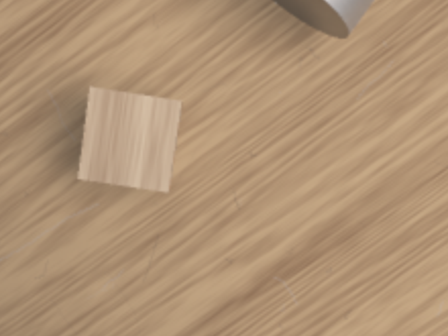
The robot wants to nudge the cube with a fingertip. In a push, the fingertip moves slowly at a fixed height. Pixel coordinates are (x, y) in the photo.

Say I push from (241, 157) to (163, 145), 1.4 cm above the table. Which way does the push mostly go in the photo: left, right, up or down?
left

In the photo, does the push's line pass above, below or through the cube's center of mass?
Through it

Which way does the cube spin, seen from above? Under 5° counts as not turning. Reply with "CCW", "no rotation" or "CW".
no rotation
